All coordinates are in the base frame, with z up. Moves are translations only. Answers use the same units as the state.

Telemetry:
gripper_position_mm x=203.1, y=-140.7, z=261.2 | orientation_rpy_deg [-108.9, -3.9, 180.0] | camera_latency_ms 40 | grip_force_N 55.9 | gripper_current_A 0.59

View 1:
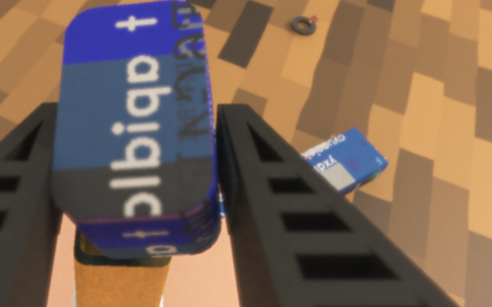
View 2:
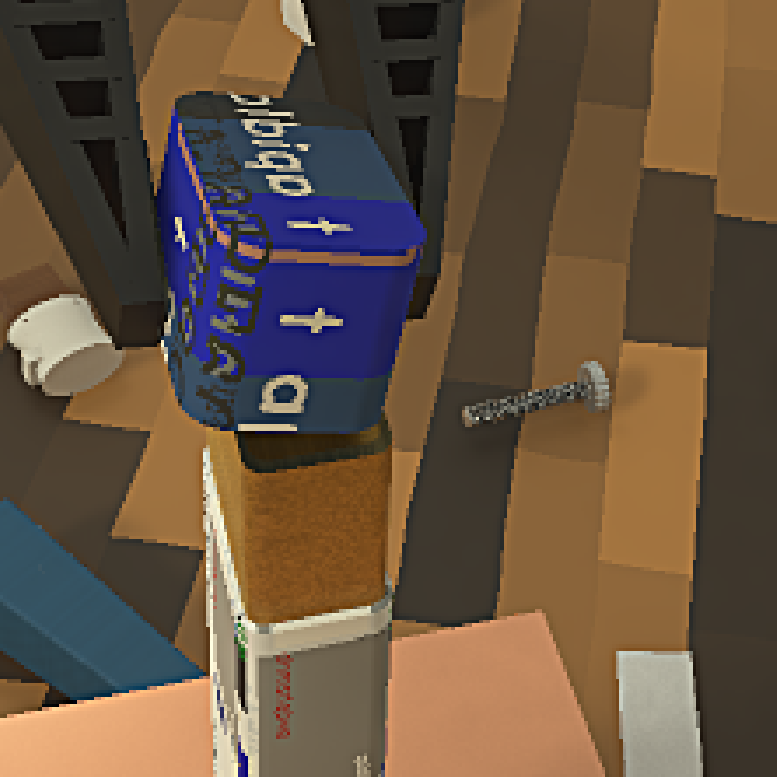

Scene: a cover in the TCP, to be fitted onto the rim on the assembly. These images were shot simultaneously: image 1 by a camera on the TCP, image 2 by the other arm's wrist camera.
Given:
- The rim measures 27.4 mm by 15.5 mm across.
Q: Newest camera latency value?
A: 40 ms
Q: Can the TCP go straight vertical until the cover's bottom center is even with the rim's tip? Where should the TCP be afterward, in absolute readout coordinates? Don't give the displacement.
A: x=203.1, y=-140.7, z=254.5
